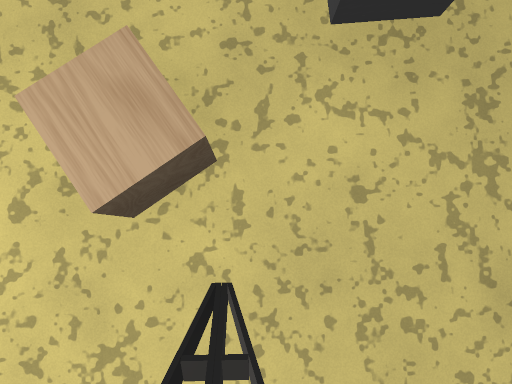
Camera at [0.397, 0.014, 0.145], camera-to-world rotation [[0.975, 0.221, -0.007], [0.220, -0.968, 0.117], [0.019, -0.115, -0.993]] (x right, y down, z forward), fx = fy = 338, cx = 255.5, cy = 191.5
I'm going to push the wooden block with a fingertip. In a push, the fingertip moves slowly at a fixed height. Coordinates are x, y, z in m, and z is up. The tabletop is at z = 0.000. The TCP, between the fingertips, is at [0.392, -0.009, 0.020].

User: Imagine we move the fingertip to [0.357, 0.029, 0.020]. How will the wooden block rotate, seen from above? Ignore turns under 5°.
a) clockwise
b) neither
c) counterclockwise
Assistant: b

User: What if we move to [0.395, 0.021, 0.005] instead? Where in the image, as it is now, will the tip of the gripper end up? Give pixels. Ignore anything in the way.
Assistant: [247, 213]
